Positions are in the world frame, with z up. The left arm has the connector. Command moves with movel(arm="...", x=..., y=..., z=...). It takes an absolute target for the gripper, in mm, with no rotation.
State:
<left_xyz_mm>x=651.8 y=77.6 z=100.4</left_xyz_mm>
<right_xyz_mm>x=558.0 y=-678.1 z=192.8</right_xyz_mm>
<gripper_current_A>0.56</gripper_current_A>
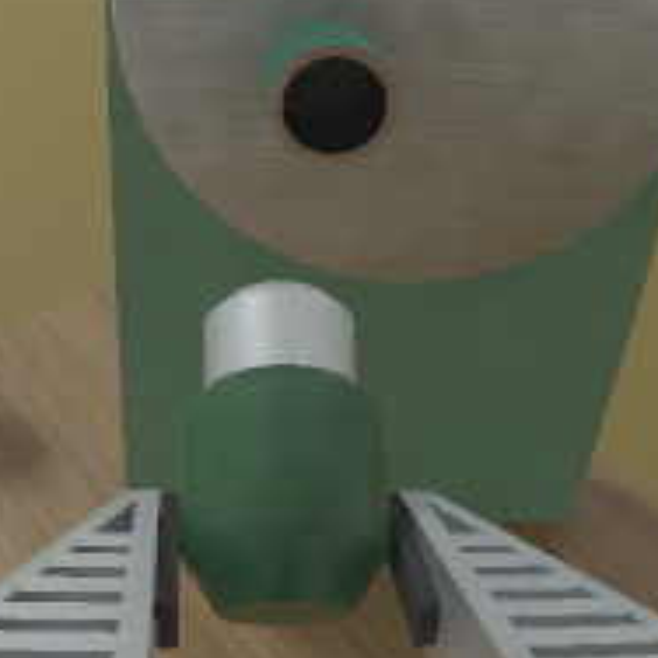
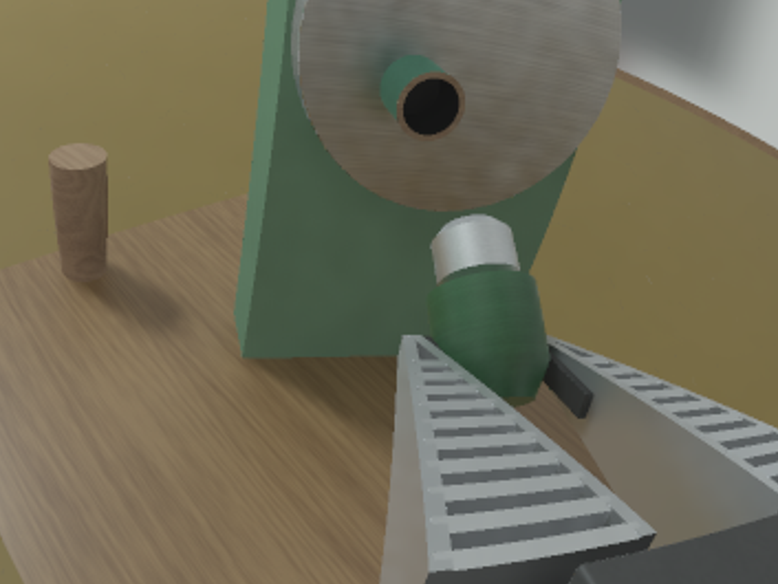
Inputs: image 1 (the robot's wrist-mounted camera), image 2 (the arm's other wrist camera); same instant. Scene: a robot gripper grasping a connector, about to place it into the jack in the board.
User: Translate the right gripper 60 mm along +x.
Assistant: movel(arm="right", x=618.0, y=-678.1, z=192.8)
